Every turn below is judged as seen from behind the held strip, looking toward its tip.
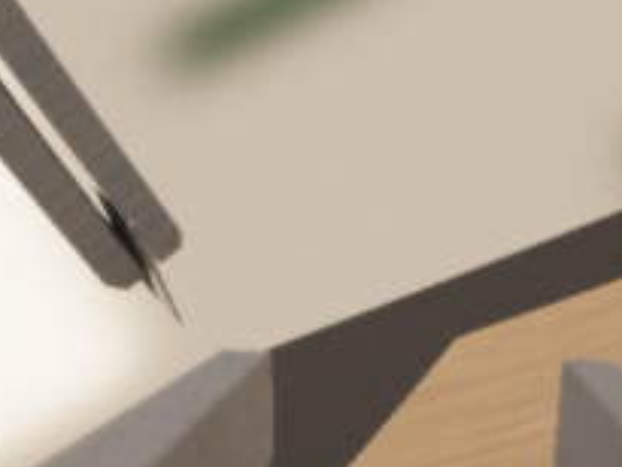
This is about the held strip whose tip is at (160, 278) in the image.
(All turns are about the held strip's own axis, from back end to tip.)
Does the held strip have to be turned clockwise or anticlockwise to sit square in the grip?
clockwise
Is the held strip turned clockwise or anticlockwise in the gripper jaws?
anticlockwise
